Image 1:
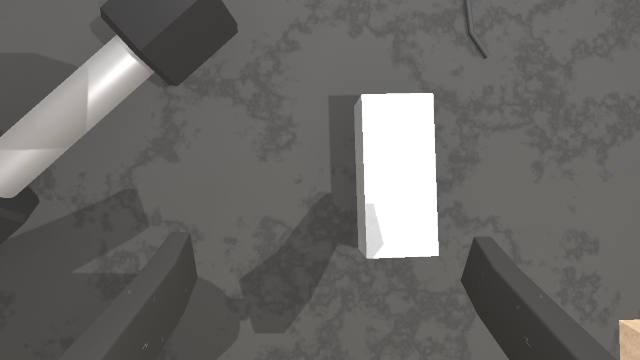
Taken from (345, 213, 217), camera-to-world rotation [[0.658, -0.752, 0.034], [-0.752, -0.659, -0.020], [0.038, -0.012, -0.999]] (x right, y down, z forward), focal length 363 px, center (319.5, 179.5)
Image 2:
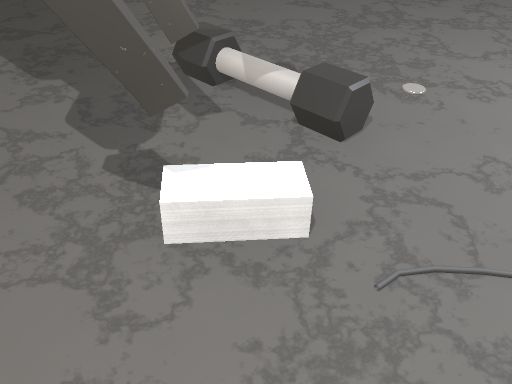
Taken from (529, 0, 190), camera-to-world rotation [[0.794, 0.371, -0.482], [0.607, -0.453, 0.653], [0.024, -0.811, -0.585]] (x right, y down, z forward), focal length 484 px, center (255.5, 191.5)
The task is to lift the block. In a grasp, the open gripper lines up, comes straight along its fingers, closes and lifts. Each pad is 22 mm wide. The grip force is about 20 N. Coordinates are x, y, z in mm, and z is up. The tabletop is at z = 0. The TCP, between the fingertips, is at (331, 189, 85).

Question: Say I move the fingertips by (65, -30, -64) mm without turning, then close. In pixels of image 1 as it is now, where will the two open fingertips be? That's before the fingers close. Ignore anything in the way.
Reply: (353, 177) and (532, 181)

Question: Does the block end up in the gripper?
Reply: Yes.

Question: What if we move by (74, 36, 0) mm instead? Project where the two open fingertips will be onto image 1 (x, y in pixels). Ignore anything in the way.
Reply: (256, 36) and (523, 45)

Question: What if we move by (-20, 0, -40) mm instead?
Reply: (191, 272) and (402, 274)

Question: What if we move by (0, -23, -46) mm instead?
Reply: (260, 268) and (460, 271)

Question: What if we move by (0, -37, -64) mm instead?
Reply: (283, 277) and (465, 279)

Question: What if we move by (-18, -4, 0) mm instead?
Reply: (168, 301) and (442, 304)

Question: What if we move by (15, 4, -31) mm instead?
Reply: (230, 210) and (451, 214)

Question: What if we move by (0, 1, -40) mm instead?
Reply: (218, 237) and (428, 241)

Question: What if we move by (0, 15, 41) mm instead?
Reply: (95, 249) and (495, 255)
